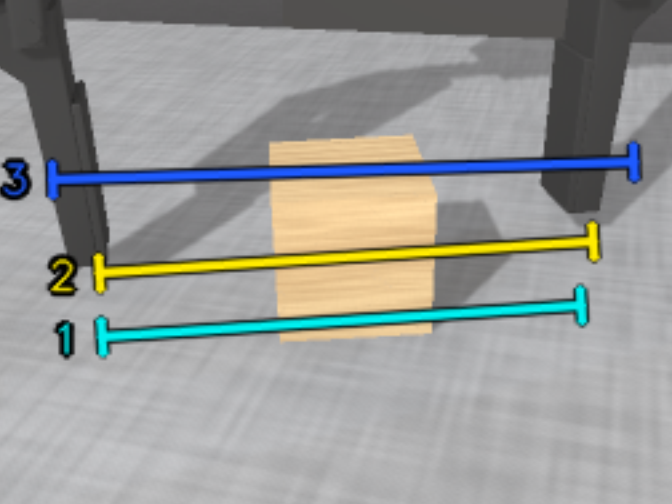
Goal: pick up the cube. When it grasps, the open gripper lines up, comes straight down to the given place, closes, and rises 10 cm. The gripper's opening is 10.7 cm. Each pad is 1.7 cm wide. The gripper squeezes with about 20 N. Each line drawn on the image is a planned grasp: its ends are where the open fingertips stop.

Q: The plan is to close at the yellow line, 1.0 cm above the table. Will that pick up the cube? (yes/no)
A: yes
